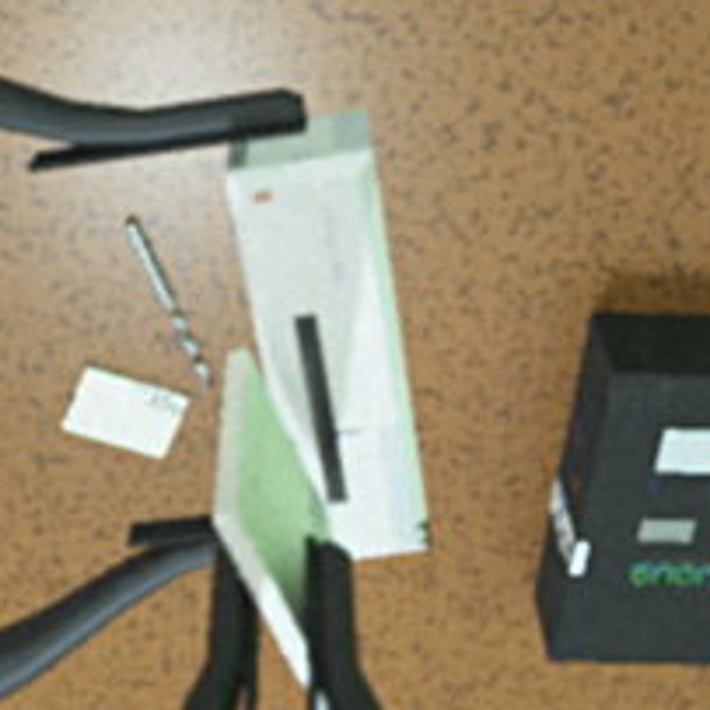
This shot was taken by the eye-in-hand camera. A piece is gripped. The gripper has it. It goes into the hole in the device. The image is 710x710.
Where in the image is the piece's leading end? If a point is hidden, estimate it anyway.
(282, 440)
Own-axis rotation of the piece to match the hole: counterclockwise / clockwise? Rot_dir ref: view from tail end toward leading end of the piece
clockwise
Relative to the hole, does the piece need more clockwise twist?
Yes.
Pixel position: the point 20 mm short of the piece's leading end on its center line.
(281, 545)
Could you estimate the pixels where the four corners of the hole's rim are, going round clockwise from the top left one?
(292, 316), (316, 312), (350, 503), (327, 506)
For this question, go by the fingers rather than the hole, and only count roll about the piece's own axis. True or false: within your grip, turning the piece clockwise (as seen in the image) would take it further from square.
False
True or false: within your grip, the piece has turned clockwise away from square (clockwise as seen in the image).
False
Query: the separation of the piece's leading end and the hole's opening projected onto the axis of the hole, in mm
5.2 mm
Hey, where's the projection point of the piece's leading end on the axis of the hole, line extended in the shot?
(323, 436)
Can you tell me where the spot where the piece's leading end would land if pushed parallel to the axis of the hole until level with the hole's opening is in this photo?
(282, 416)
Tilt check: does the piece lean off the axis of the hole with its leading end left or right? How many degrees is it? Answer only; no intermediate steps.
0.0°
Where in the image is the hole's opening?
(322, 412)
